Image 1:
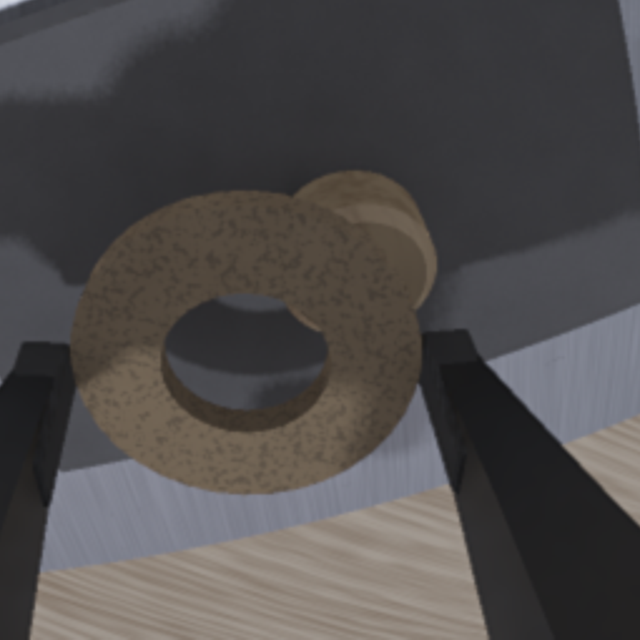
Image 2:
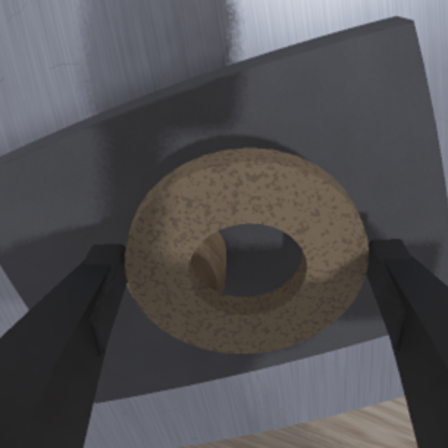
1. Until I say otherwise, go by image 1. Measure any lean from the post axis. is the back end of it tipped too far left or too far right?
left
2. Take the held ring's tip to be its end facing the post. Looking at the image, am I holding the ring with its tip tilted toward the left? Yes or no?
No
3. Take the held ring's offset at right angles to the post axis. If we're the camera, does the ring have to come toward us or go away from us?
toward us
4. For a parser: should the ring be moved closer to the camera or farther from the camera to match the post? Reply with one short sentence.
It should be moved closer to the camera.
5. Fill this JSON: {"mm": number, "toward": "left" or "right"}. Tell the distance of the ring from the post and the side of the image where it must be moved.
{"mm": 19.1, "toward": "right"}
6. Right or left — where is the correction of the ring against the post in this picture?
Right
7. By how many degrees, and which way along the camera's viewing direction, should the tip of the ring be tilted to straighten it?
6° toward the camera
